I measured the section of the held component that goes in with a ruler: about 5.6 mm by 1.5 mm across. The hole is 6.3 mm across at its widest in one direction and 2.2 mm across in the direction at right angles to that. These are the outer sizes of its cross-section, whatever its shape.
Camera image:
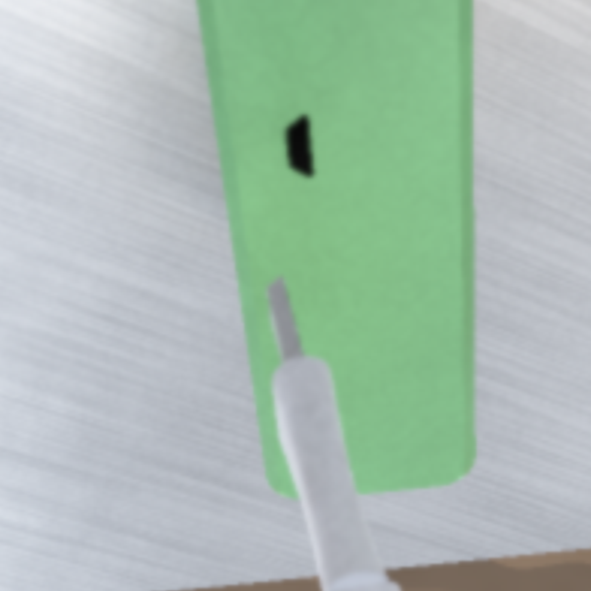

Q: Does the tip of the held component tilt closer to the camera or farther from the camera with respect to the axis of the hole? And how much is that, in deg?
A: 1 degree closer
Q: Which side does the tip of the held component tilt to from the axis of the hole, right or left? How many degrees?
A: 6 degrees left
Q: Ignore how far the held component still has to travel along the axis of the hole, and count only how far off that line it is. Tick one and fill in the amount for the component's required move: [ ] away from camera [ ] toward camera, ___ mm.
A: Toward camera, 5.6 mm
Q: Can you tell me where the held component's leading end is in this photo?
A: (277, 301)
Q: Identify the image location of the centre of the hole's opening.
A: (299, 147)
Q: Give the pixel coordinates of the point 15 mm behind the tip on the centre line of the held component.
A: (312, 436)
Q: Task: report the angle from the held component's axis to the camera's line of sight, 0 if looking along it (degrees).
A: 44
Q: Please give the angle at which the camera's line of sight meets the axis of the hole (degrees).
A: 39
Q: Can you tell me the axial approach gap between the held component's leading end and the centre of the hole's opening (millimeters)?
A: 11.7
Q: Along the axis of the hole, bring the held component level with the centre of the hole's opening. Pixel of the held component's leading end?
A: (267, 205)
